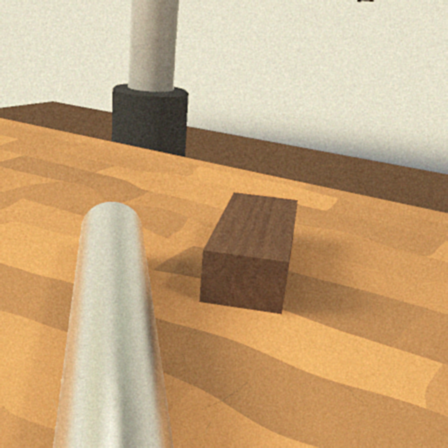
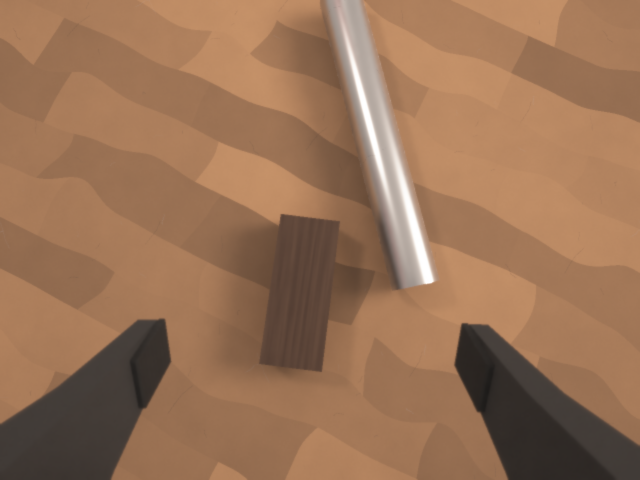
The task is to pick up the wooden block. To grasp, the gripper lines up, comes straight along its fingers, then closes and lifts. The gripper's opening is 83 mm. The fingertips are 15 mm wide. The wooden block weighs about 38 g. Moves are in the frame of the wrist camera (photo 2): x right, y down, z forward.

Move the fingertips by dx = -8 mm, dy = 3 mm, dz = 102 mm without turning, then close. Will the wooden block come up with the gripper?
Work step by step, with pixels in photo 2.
Open fingertips: (225, 298) and (376, 300)
Their height above the table: 22 mm
Way in: clear.
The fingers overlap it by 6 mm from their tips.
Width at the pads: 34 mm
Once gripped, the pads press on it about 10° from head-on.
Weight: about 38 g
Center of mass: (301, 291)
The pads can hold that.
Answer: Yes.
